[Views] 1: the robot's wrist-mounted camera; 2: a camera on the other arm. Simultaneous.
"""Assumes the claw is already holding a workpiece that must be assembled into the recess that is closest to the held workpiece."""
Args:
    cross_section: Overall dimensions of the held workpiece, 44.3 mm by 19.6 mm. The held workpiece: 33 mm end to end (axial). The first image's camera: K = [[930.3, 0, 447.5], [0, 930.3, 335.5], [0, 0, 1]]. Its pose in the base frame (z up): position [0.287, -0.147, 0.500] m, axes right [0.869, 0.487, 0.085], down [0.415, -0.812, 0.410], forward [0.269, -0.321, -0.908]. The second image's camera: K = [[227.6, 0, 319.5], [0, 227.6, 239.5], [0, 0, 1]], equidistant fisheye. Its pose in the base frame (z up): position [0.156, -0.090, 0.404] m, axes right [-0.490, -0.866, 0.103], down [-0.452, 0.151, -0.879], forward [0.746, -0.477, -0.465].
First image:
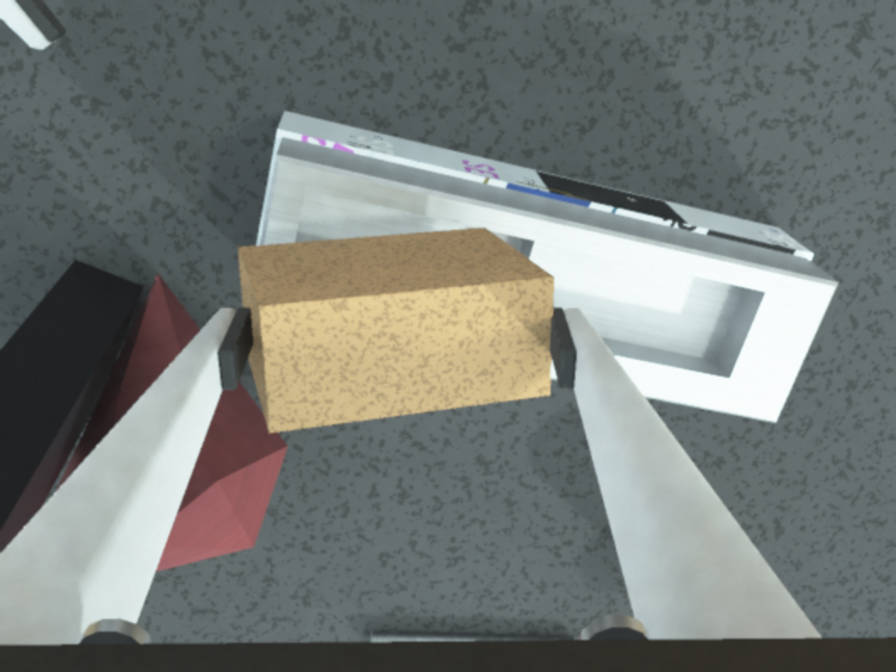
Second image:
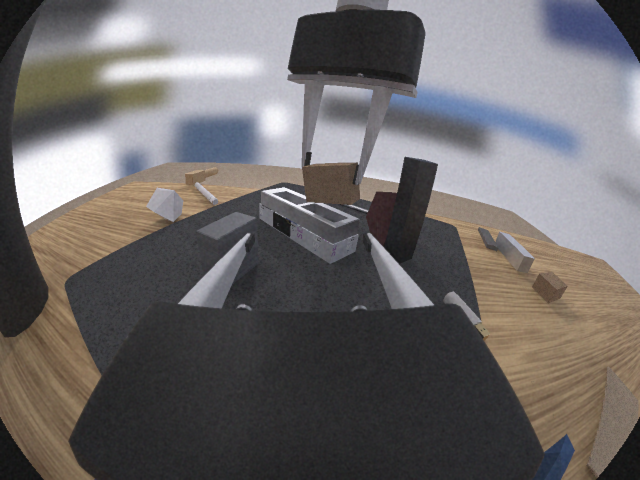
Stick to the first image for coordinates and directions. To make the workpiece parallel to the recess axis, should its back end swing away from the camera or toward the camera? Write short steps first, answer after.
Leading end at (367, 289)
30 mm back along its center line: (410, 347)
If it were straight, that would be at (368, 362)
The difference has a component of 8.9 px toward the camera
At about 5.98 px/mm, that's 8.9 / 5.98 = 1.5 mm
Its back end leans asin(1.5 / 30) = 3° that way, so its leading end points away from the camera
Final answer: Away
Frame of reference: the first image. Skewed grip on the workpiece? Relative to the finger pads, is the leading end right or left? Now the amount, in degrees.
Left, 16°
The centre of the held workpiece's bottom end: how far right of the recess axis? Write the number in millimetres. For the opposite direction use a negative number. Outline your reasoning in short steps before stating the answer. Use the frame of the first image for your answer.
Leading end at (367, 289), recess at (410, 264)
Gap along the axis ≈ 13.6 mm
Pushed straight in, it lands at (367, 263)
Its miss has a component of 43.1 px left
Scale that way ≈ 5.17 px/mm
Offset = 43.1 / 5.17 = 8.3 mm
Final answer: -8.3
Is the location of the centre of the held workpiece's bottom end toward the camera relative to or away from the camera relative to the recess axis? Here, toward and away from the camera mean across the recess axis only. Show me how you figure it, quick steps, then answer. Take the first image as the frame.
The first image: leading end at (367, 289), recess at (410, 264)
The second image: leading end at (333, 200), recess at (323, 211)
Let g be the gap along the axis, d the offset away from the first image's camera, and s the offset to the right in the first image
s ≈ -8.3 mm
In the first image it looks 3.3 mm out along the axis: 0.34 g + 0.94 d + 0.06 s = 3.3
In the second image it looks 11.2 mm out along the axis: 0.94 g + 0.32 d + 0.15 s = 11.2
Solving: g = 13.5 mm, d = -0.9 mm
Final answer: Toward
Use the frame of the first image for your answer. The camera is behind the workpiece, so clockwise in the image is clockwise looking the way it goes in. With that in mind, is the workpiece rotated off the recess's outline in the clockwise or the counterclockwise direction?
It's rotated off in the counterclockwise direction.
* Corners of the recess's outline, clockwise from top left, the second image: (299, 206), (314, 203), (348, 218), (333, 222)
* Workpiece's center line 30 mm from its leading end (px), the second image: (329, 167)
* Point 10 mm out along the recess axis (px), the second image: (324, 201)
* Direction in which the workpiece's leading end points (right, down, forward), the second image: [0.11, 0.90, 0.41]
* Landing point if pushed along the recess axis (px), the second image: (331, 214)
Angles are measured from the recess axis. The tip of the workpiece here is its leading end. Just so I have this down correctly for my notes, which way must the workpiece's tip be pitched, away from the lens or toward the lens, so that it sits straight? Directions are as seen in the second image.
Away
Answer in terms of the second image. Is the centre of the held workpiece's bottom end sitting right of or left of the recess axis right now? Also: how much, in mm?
Right, 7.3 mm
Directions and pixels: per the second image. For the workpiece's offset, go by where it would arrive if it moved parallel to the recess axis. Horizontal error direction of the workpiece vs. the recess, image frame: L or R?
R
